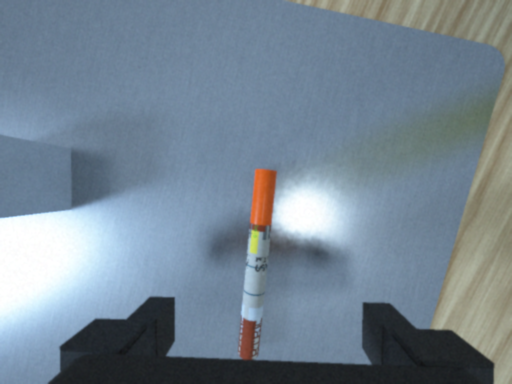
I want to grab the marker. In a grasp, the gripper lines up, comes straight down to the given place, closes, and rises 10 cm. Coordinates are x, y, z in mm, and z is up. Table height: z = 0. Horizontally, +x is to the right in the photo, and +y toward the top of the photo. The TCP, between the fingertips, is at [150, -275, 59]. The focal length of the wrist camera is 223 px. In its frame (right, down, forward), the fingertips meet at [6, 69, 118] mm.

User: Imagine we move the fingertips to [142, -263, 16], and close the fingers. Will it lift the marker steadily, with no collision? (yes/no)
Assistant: no

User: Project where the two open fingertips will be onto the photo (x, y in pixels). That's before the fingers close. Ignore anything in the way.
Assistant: [189, 267] and [325, 270]

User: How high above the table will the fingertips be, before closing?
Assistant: 16 mm

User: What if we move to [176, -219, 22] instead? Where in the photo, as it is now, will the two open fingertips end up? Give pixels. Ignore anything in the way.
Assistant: [232, 210] and [379, 211]

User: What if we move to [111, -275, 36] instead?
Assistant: [131, 296] and [284, 300]

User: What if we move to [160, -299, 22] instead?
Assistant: [210, 322] and [353, 327]

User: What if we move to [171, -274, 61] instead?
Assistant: [212, 321] and [406, 328]
